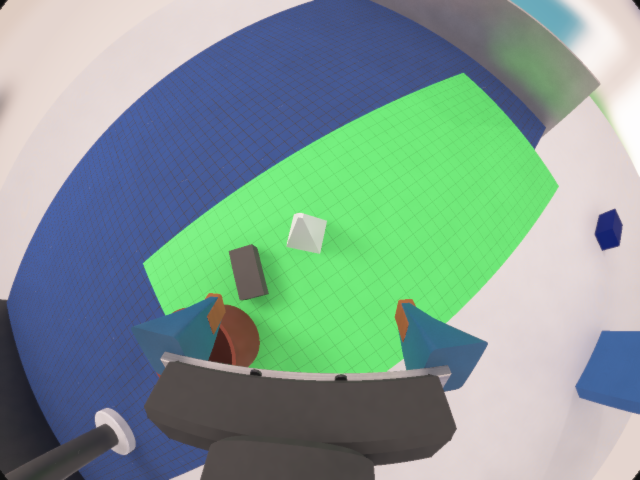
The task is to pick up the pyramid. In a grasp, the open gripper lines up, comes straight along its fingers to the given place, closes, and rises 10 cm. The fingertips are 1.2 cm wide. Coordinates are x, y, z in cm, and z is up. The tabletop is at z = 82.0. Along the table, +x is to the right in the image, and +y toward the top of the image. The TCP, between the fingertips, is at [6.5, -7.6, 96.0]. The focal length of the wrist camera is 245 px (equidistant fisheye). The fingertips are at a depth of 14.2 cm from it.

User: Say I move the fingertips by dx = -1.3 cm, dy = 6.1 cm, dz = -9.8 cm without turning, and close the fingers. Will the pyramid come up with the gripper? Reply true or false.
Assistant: false

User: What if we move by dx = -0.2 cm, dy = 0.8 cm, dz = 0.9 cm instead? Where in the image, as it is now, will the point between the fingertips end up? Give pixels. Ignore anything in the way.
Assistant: [302, 295]

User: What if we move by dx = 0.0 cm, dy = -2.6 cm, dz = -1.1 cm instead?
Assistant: [309, 346]

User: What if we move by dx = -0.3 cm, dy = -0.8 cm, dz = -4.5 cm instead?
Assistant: [308, 314]

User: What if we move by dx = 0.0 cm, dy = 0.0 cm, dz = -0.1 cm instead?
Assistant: [308, 308]

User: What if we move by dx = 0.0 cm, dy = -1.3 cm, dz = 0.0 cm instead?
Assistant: [308, 330]

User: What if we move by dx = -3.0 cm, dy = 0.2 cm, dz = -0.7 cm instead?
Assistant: [262, 303]

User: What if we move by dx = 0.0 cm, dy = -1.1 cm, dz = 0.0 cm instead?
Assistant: [308, 327]
